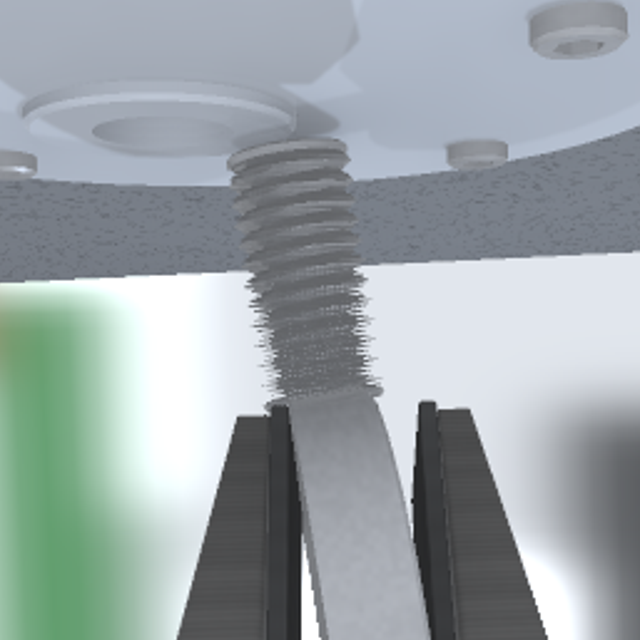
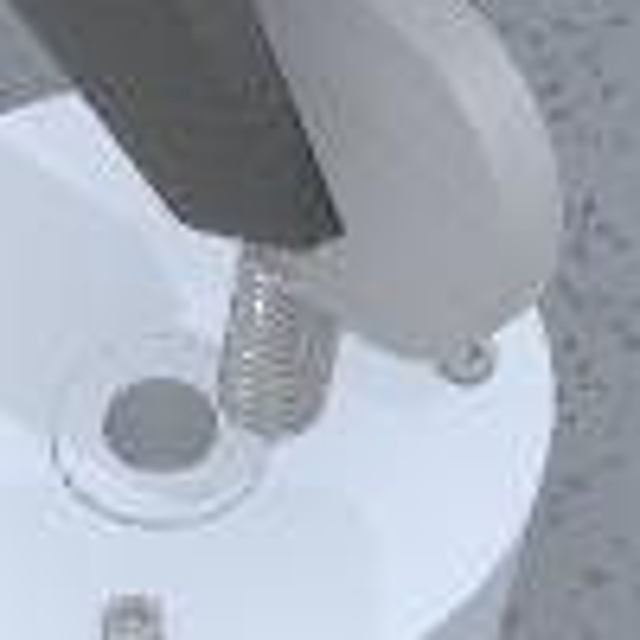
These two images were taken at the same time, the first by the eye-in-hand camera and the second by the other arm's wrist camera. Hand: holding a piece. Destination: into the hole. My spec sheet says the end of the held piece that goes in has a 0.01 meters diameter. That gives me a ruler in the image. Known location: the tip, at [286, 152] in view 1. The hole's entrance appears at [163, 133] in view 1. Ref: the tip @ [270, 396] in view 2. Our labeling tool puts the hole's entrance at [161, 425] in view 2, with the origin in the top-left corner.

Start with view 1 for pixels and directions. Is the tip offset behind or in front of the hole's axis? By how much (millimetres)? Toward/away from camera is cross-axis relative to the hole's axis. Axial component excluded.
Behind, 4.1 mm
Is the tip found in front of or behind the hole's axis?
Behind
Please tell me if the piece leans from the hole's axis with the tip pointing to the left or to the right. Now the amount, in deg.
Left, 6.4°
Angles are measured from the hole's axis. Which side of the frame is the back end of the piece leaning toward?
Right
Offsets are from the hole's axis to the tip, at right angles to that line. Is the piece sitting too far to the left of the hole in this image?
No
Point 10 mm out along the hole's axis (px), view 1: [169, 268]
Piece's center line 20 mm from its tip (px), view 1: [324, 402]
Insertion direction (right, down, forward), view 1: [-0.04, -1.00, -0.03]
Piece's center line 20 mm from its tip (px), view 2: [301, 241]
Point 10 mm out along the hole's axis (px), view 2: [161, 359]
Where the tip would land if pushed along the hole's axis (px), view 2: [270, 400]
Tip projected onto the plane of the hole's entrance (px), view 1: [286, 143]
